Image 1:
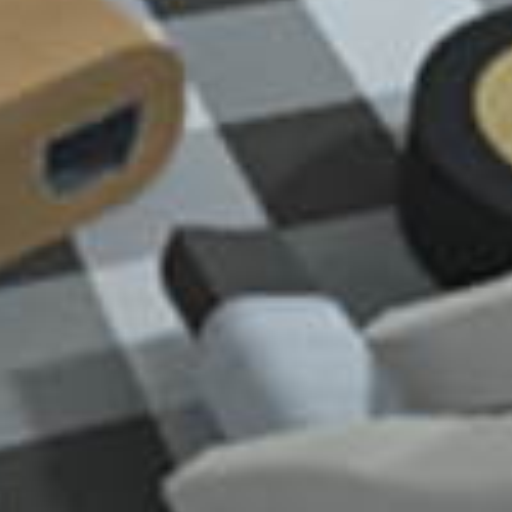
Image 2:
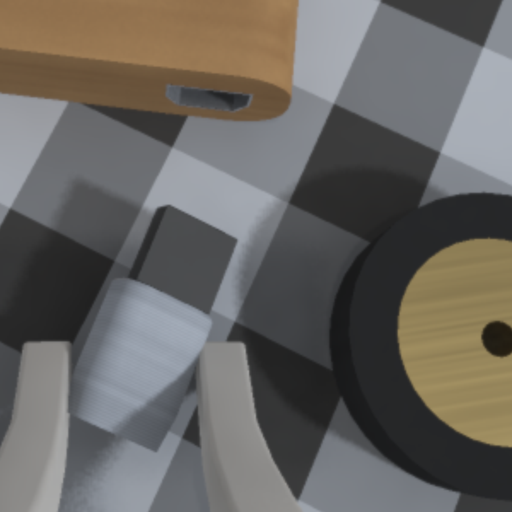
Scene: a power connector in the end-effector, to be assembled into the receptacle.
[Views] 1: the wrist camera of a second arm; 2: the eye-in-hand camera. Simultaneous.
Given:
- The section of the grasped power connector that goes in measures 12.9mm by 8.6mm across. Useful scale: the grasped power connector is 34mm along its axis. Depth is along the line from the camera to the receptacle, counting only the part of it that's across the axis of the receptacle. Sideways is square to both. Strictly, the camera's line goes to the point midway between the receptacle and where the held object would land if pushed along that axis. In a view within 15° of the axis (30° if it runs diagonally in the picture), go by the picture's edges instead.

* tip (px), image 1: (211, 257)
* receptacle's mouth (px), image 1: (91, 152)
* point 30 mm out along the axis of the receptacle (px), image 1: (265, 301)
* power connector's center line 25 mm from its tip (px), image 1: (314, 418)
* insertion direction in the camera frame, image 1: [-0.64, -0.53, 0.56]
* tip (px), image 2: (193, 223)
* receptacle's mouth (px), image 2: (207, 99)
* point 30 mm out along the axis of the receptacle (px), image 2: (189, 276)
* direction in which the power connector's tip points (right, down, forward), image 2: [0.39, -0.87, 0.31]
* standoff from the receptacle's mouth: 21.4 mm
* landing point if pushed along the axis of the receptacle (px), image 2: (206, 99)
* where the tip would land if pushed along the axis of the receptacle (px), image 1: (90, 153)

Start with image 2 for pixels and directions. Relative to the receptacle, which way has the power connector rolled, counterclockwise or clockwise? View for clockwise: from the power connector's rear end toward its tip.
clockwise

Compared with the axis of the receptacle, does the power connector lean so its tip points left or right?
right

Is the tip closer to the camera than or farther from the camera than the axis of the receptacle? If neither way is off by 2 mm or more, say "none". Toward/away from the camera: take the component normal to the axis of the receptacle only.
none
